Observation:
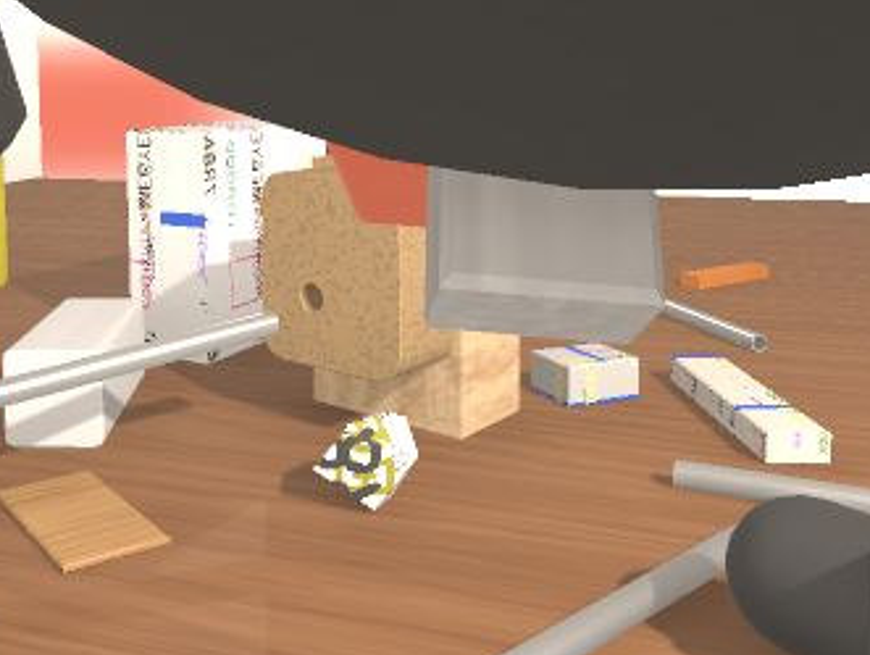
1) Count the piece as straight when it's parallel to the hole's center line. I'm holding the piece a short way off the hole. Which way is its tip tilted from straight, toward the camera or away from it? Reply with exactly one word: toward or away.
toward
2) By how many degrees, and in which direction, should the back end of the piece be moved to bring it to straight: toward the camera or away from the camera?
19°, toward the camera
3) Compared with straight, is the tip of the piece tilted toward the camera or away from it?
The tip is tilted 19° toward the camera.
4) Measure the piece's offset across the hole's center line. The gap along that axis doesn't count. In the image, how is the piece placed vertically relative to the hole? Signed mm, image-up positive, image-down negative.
-4.0 mm
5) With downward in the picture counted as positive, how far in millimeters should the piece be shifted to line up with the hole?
-4.0 mm
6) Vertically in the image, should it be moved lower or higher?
Higher
